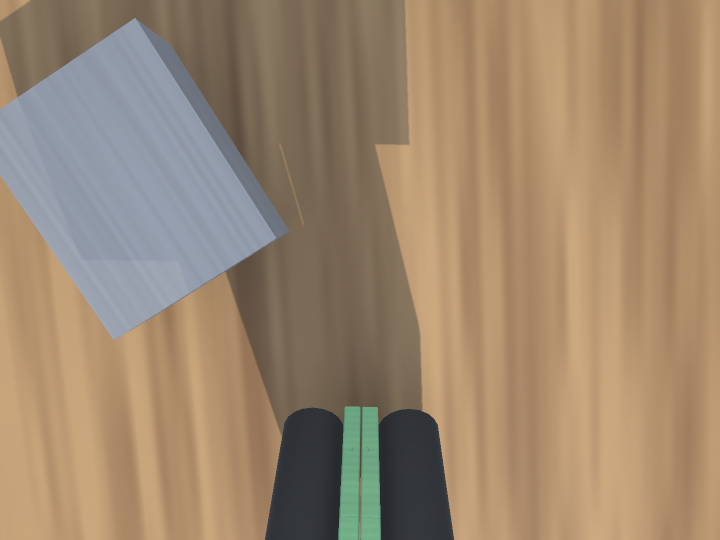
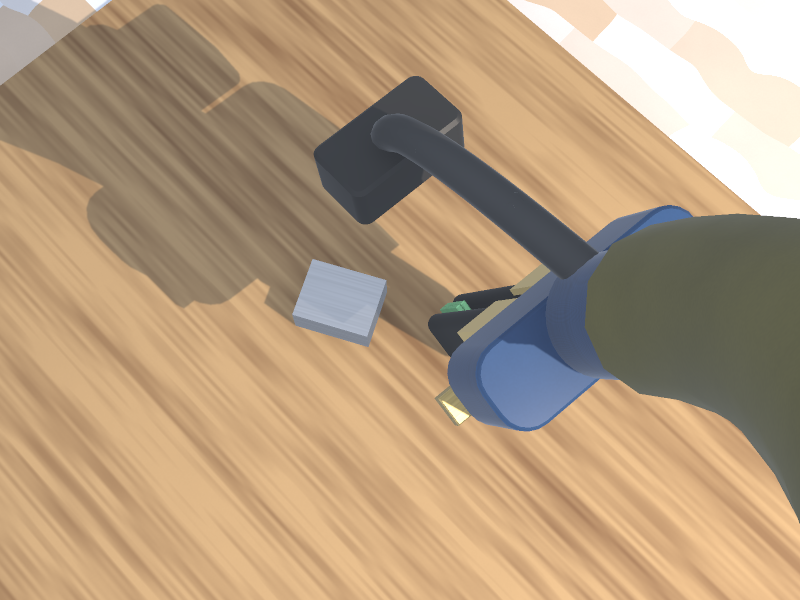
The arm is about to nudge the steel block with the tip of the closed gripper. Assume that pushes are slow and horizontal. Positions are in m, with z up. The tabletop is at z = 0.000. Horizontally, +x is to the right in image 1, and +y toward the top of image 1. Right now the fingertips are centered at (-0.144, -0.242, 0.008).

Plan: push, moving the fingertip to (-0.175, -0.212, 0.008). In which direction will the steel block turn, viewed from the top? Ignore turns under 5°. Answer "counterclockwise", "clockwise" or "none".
clockwise
